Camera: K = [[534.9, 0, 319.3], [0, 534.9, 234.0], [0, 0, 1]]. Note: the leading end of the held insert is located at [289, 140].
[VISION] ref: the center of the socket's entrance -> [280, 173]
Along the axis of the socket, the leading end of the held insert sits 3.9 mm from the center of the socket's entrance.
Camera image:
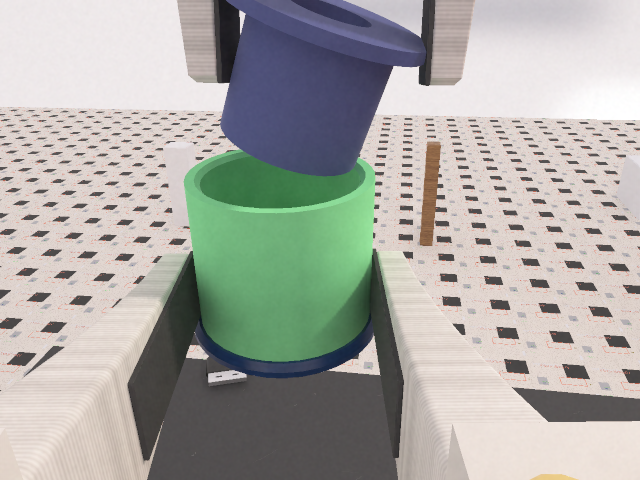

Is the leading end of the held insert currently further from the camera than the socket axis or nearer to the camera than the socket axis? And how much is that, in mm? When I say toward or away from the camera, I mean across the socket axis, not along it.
5.2 mm further
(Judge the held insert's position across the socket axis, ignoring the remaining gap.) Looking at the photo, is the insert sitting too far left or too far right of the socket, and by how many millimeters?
Too far right, 1.7 mm
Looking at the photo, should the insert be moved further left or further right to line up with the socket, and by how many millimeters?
Further left, 1.7 mm
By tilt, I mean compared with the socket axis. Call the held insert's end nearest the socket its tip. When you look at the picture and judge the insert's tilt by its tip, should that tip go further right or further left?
The tip should go further right.
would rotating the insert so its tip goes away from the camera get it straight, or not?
no
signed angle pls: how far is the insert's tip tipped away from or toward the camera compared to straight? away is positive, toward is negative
+6°
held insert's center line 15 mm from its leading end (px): [317, 51]
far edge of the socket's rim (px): [280, 149]
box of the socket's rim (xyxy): [199, 149, 359, 205]
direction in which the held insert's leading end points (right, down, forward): [-0.31, 0.81, 0.50]
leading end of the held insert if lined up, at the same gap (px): [279, 150]
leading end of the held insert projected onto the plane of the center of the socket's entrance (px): [290, 162]
